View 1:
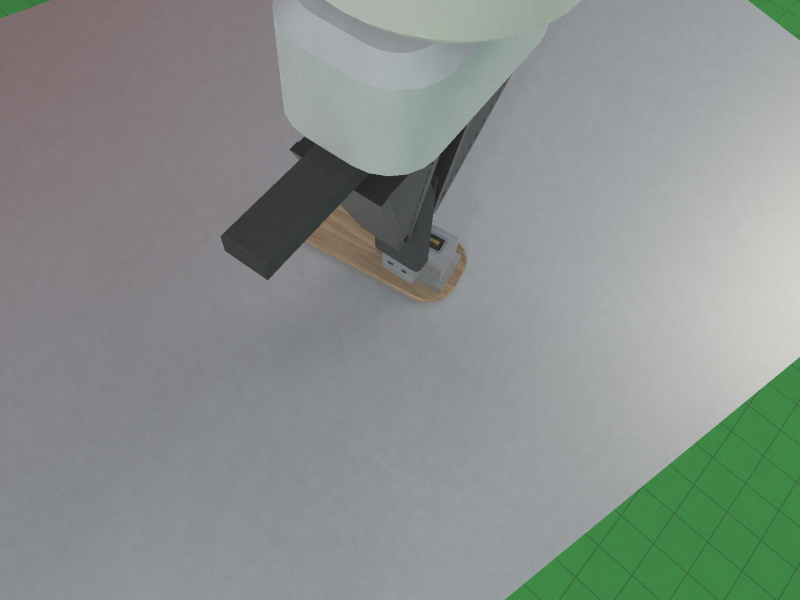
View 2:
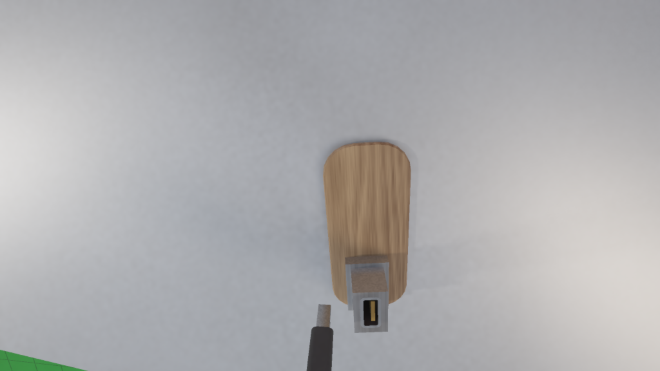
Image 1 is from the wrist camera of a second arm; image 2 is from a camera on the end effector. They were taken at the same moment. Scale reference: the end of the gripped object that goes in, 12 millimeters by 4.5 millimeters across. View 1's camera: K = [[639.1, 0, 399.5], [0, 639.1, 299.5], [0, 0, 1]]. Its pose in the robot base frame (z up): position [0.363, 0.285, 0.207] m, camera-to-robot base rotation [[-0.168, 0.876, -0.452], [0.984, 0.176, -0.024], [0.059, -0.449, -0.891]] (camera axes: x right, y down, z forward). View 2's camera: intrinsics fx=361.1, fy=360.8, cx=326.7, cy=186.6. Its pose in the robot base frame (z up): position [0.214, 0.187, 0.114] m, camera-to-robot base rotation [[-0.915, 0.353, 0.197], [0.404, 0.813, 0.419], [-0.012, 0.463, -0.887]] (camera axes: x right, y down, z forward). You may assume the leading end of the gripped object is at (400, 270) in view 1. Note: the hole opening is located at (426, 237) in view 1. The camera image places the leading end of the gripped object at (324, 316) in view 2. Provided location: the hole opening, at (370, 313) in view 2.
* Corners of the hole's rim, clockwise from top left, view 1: (413, 224), (445, 240), (438, 251), (406, 235)
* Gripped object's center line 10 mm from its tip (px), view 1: (401, 255)
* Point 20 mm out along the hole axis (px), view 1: (432, 204)
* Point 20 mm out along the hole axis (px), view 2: (376, 362)
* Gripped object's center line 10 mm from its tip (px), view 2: (322, 339)
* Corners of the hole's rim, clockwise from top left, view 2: (362, 300), (378, 299), (378, 325), (363, 325)
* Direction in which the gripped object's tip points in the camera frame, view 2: [0.06, -0.44, 0.90]
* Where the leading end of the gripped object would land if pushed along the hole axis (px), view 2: (324, 313)
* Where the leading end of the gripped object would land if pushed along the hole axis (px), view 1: (400, 272)

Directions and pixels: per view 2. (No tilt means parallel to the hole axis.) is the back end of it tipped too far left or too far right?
left

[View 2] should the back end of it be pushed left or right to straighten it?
right

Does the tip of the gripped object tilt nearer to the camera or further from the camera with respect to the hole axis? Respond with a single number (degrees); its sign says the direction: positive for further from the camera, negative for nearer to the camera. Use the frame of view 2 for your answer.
1

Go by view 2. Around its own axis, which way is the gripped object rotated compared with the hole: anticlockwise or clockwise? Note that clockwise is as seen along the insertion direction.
Clockwise

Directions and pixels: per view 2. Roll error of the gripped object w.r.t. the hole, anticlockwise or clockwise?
Clockwise

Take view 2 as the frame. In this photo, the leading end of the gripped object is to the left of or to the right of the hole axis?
Left

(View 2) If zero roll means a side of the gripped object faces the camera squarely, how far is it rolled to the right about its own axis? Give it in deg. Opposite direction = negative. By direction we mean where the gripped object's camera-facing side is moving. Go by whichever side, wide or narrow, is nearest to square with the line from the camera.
-2
